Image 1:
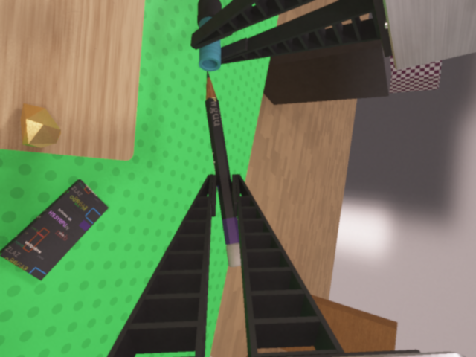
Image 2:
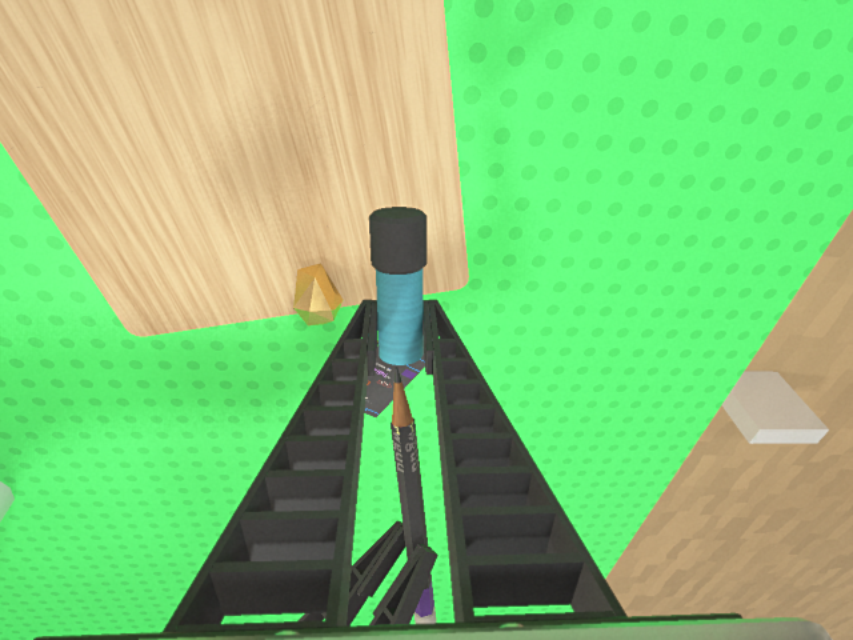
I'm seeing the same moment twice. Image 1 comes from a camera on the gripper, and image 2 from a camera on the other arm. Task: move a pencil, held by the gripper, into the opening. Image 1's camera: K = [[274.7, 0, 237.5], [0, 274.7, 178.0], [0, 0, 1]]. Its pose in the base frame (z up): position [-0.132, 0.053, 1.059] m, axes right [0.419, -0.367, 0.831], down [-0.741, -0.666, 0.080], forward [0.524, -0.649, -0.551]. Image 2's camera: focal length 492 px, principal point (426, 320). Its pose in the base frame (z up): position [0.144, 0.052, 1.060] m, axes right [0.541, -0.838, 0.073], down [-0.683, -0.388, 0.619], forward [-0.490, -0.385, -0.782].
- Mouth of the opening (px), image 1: (209, 64)
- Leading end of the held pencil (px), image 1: (207, 71)
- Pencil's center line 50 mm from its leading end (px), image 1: (216, 132)
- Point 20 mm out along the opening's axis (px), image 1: (209, 88)
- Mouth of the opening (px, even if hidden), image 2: (401, 354)
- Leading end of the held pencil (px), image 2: (396, 367)
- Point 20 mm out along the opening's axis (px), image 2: (402, 396)
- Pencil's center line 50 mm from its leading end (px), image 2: (408, 472)
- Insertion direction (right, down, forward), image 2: [0.00, -0.90, -0.43]
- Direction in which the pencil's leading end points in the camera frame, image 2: [-0.08, -0.94, -0.34]
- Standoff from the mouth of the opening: 6.7 mm
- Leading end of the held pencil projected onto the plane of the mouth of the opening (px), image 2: (396, 353)
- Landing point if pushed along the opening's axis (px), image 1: (207, 64)
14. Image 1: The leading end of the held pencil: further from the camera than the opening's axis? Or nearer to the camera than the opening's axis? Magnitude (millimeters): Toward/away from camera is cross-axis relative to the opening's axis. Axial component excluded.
Nearer, 1.0 mm
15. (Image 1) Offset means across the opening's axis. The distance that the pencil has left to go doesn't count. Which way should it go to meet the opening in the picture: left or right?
Right
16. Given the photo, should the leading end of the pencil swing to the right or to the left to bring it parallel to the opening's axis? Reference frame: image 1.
Right
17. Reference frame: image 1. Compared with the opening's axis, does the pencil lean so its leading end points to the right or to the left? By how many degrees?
Left, 8°
